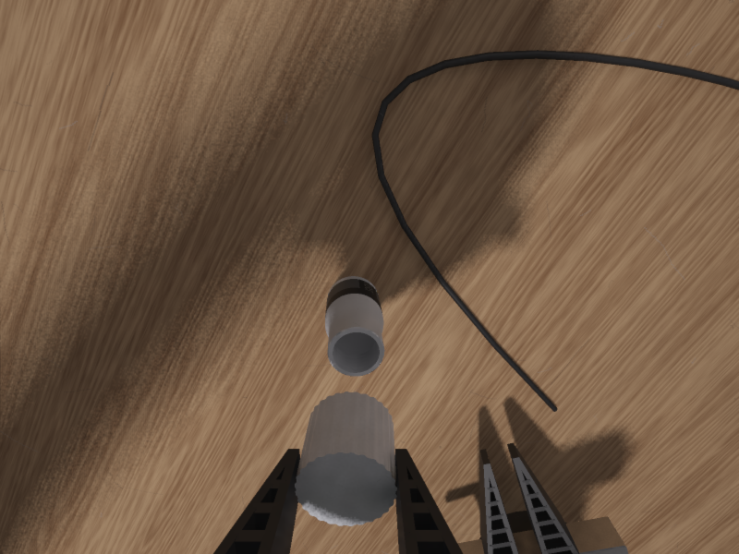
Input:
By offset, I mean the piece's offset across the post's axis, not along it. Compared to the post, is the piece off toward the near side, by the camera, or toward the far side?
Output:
Toward the far side, 10 mm.

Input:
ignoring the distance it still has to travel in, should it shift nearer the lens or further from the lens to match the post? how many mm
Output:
nearer the lens, 10 mm

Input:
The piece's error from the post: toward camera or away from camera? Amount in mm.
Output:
Away from camera, 10 mm.

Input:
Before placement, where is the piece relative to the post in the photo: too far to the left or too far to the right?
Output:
It's too far to the left.

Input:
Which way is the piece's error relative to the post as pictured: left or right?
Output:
Left

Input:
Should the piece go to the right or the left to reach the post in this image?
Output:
The right

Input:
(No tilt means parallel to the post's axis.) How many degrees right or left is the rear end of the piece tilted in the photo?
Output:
5° left.
